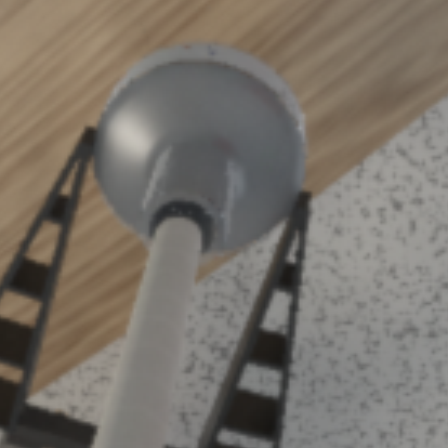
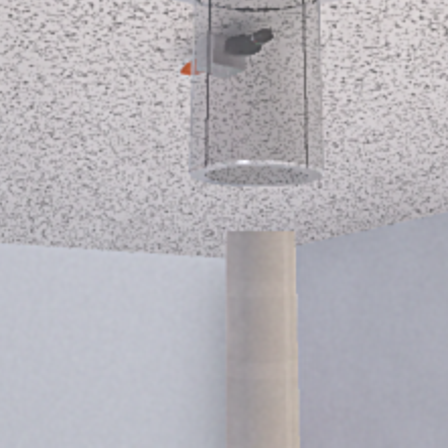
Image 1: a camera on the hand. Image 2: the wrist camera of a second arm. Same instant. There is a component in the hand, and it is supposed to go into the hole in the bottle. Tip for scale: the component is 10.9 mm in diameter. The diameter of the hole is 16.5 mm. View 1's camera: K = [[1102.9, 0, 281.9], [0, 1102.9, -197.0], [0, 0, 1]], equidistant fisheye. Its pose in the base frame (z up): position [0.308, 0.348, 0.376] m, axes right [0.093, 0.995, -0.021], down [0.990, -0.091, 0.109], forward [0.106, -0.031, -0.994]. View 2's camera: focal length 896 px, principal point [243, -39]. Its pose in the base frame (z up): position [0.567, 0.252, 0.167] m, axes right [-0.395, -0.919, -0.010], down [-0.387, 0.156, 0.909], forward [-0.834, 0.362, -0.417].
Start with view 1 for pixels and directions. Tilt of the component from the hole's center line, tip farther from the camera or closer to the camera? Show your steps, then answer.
If it were straight, the component would be seen about 28° from end-on
It's seen about 23° from end-on
Its back end leans 28 - 23 = 5° closer to the camera, so its tip points farther from the camera
So: Farther
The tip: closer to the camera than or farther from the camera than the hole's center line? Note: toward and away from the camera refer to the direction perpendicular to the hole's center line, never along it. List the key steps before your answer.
View 1: tip at [178, 238], hole at [182, 230]
View 2: tip at [260, 231], hole at [256, 176]
Let g be the gap along the axis, d the offset away from view 1's camera, and s the offset to the right in view 1
s ≈ -0.5 mm
In view 1 it looks 2.1 mm out along the axis: 0.47 g + 0.88 d = 2.1
In view 2 it looks 8.5 mm out along the axis: 0.98 g - 0.17 d + 0.01 s = 8.5
Solving: g = 8.3 mm, d = -2.1 mm
So: Closer
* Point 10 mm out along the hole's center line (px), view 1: [178, 249]
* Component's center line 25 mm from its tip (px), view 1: [168, 282]
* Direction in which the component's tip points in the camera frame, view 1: [0.00, 0.00, 1.00]
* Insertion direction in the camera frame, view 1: [0.02, -0.09, 1.00]
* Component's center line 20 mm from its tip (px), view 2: [261, 370]
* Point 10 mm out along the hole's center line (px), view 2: [256, 241]
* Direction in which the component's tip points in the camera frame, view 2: [0.00, -0.95, 0.31]
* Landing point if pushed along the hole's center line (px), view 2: [260, 178]
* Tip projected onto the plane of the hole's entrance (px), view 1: [182, 222]
